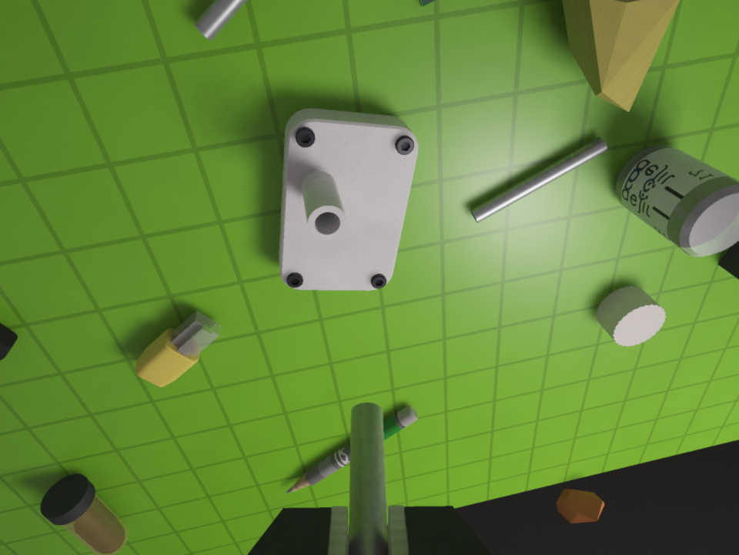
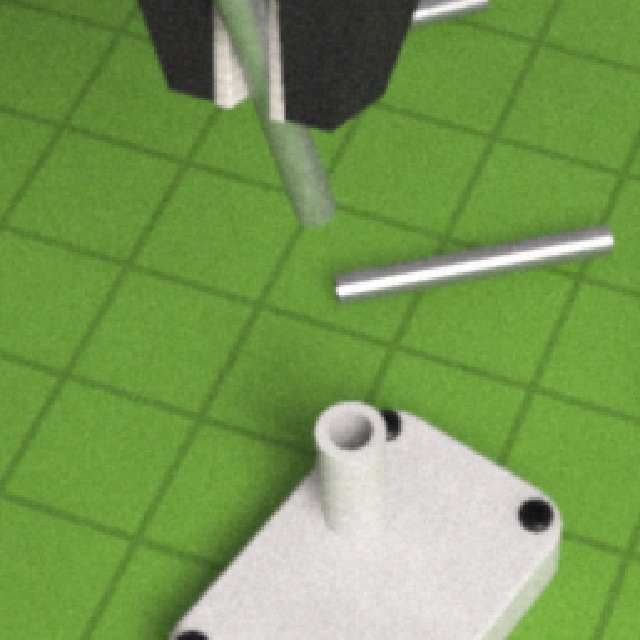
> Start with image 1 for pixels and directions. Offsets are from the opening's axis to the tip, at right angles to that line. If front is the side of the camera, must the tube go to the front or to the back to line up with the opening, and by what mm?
To the front, 5.6 mm.
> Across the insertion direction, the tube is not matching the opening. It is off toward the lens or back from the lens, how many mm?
Back from the lens, 5.6 mm.
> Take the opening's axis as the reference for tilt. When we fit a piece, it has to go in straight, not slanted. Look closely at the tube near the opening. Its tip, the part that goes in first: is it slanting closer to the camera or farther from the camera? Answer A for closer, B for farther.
A
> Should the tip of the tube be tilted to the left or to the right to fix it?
The tip should be tilted to the left.
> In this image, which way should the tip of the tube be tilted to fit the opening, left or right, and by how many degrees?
Left, 10 degrees
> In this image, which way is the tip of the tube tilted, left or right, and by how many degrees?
Right, 10 degrees
